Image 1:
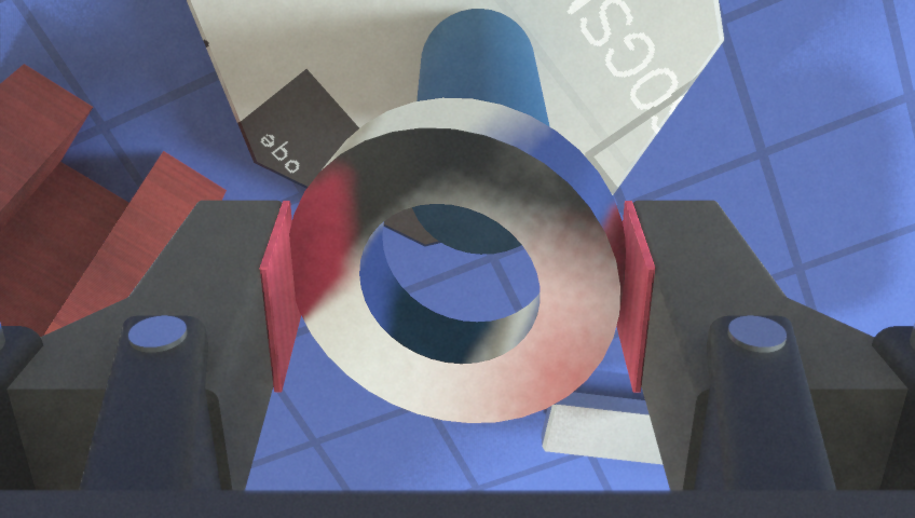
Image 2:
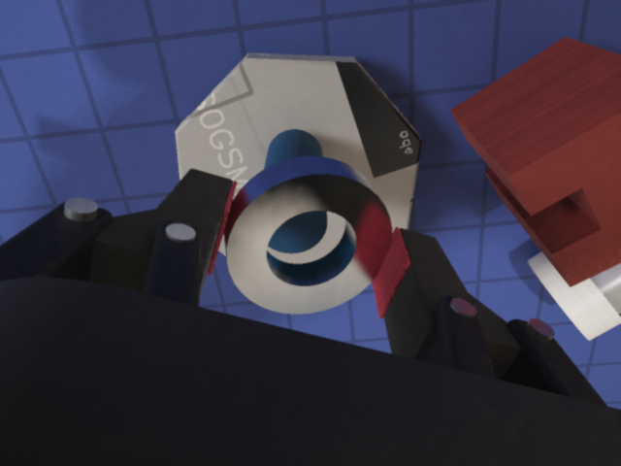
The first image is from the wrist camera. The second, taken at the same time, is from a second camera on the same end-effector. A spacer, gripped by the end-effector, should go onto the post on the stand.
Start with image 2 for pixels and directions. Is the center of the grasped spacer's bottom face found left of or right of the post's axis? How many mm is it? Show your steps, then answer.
Leading end at (303, 228), post at (290, 222)
Gap along the axis ≈ 8.2 mm
Pushed straight on, it lands at (304, 212)
Its miss has a component of 12.9 px right
Scale that way ≈ 4.05 px/mm
Offset = 12.9 / 4.05 = 3.2 mm
Answer: 3.2 mm right
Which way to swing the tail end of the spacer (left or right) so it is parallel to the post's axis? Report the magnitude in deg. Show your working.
Leading end at (303, 228)
10 mm back along its center line: (313, 253)
If it were straight, that would be at (303, 251)
The difference has a component of 10.1 px right
At about 4.68 px/mm, that's 10.1 / 4.68 = 2.2 mm
Its tail end leans asin(2.2 / 10) = 13° that way, so its leading end points left
Answer: 13 degrees left
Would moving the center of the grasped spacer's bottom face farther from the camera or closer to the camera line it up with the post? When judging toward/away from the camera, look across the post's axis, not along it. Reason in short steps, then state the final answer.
Image 2: leading end at (303, 228), post at (290, 222)
Image 1: leading end at (465, 248), post at (484, 188)
Let g be the gap along the axis, d the offset away from image 2's camera, and s the offset to the right in image 2
s ≈ 3.2 mm
In image 2 it looks 1.2 mm out along the axis: 0.48 g + 0.88 d - 0.02 s = 1.2
In image 1 it looks 6.8 mm out along the axis: 0.43 g - 0.88 d + 0.18 s = 6.8
Solving: g = 8.2 mm, d = -3.1 mm
Answer: farther
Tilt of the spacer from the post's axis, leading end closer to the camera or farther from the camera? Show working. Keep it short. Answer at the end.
Leading end at (303, 228)
10 mm back along its center line: (313, 253)
If it were straight, that would be at (303, 251)
The difference has a component of 2.2 px farther from the camera
At about 3.97 px/mm, that's 2.2 / 3.97 = 0.6 mm
Its tail end leans asin(0.6 / 10) = 3° that way, so its leading end points closer to the camera
Answer: closer
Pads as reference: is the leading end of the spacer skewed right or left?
left
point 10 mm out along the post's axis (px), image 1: (486, 226)
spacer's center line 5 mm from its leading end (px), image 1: (456, 270)
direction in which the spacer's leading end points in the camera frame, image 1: [0.22, -0.49, 0.84]
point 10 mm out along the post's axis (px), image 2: (289, 243)
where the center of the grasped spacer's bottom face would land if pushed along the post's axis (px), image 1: (465, 215)
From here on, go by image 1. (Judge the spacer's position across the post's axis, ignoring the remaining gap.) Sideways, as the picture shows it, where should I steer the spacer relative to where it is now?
Further right
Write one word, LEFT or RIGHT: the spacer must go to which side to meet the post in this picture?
RIGHT
